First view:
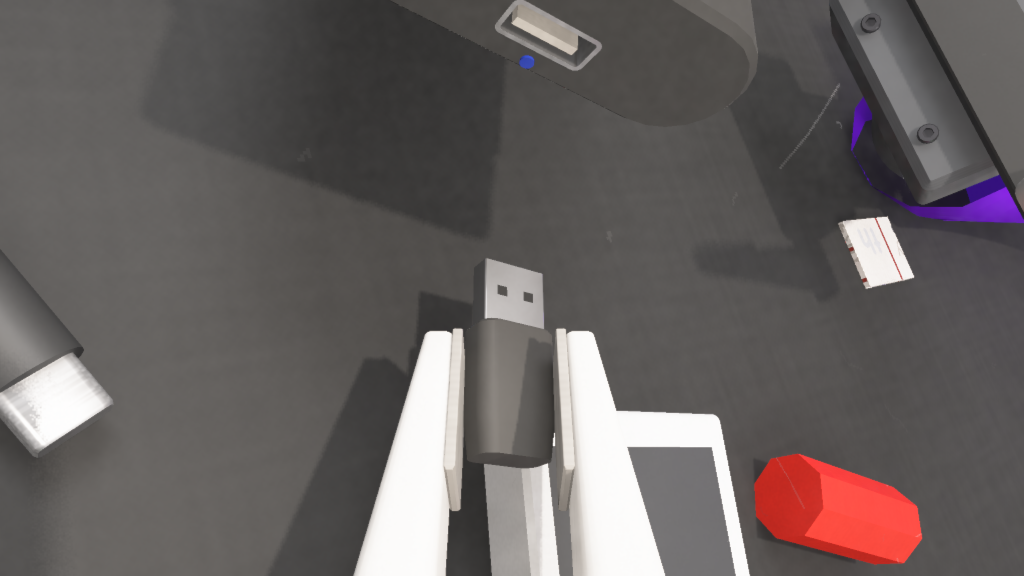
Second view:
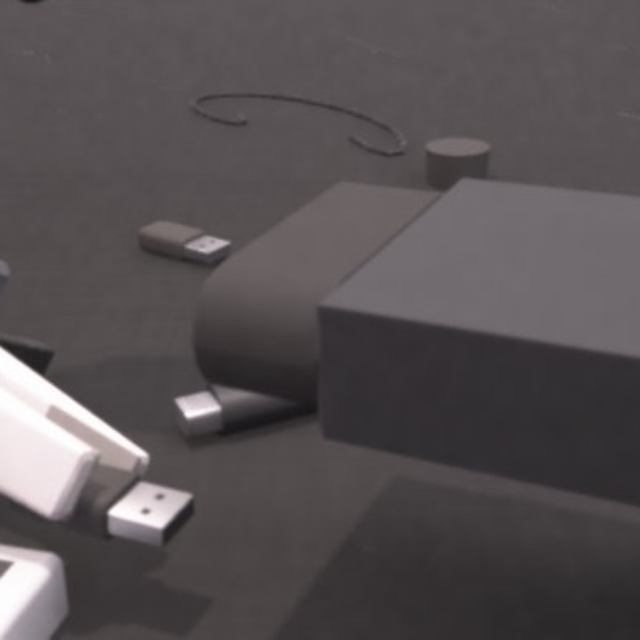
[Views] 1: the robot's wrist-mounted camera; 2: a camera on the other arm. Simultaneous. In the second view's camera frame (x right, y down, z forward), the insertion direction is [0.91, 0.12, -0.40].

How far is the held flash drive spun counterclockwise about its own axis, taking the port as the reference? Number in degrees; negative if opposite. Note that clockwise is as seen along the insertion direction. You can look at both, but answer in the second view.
+1

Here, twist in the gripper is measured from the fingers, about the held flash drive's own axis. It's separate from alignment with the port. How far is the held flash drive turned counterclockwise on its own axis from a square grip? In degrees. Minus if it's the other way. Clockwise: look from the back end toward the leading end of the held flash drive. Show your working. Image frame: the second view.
Across its leading end, its midline runs from [179, 511] to [179, 531]
Square in the fingers, that would run from [182, 509] to [176, 533]
So it's rolled about 31° clockwise
Answer: -31

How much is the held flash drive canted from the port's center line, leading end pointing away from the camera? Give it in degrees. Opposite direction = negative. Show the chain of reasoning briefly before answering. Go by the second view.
Leading end at [179, 521]
20 mm back along its center line: [89, 497]
If it were straight, that would be at [92, 498]
The difference has a component of 3.3 px closer to the camera
At about 2.85 px/mm, that's 3.3 / 2.85 = 1.2 mm
Its back end leans asin(1.2 / 20) = 3° that way, so its leading end points farther from the camera
Answer: +3
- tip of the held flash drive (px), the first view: [508, 270]
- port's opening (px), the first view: [549, 36]
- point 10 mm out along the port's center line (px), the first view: [546, 96]
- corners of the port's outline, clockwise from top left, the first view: [519, 2], [598, 45], [575, 67], [498, 27]
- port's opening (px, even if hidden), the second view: [272, 298]
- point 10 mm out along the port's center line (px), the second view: [226, 290]
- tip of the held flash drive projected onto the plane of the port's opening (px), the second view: [233, 535]
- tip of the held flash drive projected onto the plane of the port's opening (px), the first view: [511, 214]

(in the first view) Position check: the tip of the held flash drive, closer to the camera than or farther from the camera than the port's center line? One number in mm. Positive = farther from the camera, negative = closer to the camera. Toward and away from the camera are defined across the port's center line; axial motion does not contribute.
+43.9
